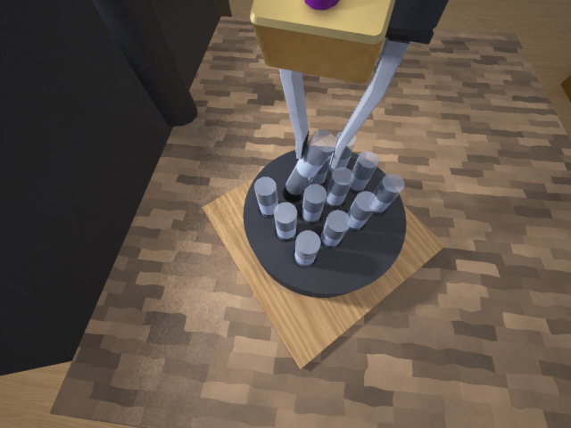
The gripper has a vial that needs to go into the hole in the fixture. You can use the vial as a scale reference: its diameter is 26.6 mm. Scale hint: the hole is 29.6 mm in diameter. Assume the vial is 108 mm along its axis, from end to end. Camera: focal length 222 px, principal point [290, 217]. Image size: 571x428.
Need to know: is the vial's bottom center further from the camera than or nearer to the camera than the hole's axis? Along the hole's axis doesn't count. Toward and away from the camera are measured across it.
further

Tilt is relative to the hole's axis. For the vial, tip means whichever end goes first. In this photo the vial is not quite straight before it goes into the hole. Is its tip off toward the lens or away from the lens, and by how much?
Away from the lens, 6°

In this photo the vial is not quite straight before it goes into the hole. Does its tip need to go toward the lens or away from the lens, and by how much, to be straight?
Toward the lens, 6°

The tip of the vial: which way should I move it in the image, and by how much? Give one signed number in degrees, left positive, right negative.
-16°

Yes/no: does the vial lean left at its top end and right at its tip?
no

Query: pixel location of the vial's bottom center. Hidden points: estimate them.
[294, 186]

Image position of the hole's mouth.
[293, 193]

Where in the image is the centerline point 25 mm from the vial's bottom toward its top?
[299, 178]

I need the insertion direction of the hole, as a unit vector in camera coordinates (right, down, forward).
[0.00, 0.40, 0.91]

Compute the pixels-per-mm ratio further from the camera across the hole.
0.6

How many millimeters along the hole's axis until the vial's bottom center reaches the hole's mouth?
Unclear from this far: probably 0 to 18 mm. A closer look would settle it.

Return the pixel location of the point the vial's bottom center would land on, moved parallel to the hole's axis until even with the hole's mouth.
[294, 191]

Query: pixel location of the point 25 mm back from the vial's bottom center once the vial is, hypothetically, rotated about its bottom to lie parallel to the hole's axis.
[294, 176]
